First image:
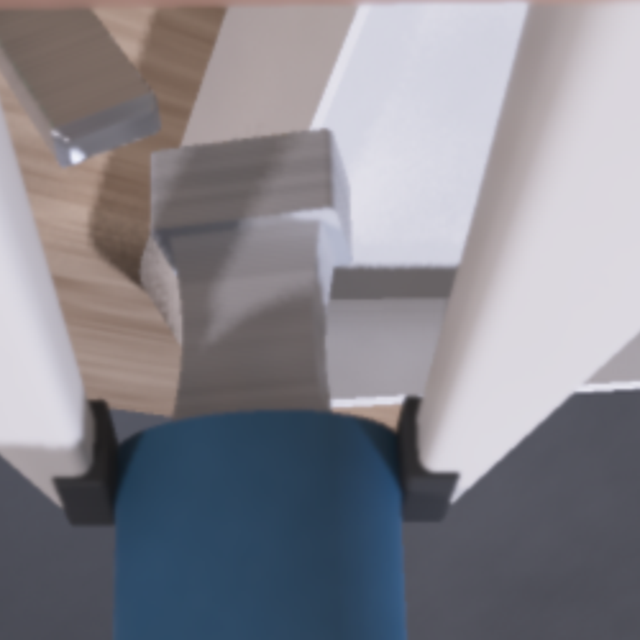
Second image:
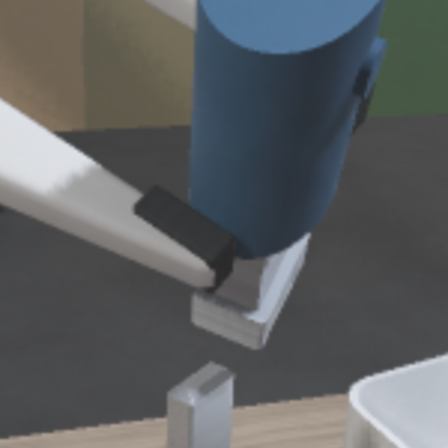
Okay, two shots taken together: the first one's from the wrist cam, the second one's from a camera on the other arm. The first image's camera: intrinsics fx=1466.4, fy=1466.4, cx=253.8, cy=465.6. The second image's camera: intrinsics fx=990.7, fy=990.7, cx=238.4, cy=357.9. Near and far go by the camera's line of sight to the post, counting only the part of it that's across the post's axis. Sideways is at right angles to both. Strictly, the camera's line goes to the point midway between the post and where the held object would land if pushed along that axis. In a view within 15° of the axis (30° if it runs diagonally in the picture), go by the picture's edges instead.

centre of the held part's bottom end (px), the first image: [252, 168]
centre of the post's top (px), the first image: [112, 137]
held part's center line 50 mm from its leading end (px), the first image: [257, 546]
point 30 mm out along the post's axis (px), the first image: [208, 277]
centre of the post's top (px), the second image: [201, 376]
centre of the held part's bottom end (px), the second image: [248, 291]
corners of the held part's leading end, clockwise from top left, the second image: [237, 233], [304, 261], [259, 352], [190, 323]
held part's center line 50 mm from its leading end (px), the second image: [273, 128]
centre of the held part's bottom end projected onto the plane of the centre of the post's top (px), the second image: [244, 351]
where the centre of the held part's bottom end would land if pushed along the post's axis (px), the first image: [207, 109]

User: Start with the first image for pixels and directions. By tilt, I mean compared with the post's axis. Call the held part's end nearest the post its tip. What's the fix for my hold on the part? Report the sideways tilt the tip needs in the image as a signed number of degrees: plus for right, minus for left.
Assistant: -31.1°

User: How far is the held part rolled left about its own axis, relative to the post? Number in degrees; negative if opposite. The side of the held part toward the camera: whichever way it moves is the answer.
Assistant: 12.3

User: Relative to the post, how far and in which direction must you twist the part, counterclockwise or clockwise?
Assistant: Twist it 12.3° clockwise.

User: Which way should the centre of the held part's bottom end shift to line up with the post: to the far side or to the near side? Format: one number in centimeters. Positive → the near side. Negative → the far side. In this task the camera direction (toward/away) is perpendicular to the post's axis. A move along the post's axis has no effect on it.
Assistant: 0.6

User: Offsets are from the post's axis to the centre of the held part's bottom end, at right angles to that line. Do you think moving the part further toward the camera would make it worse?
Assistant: No

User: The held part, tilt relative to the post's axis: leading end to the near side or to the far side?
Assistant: near side

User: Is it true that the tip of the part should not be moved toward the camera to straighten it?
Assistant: Yes

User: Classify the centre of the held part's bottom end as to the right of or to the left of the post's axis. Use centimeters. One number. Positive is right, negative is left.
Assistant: 1.2

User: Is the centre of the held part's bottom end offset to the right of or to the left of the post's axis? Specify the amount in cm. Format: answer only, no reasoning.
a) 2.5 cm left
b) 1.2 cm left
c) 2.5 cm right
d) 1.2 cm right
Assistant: d

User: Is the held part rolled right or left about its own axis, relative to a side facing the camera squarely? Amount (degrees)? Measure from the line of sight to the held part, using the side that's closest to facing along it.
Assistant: left, 12.3 degrees

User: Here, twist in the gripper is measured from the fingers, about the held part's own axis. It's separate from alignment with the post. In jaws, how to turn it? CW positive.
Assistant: +12.3°
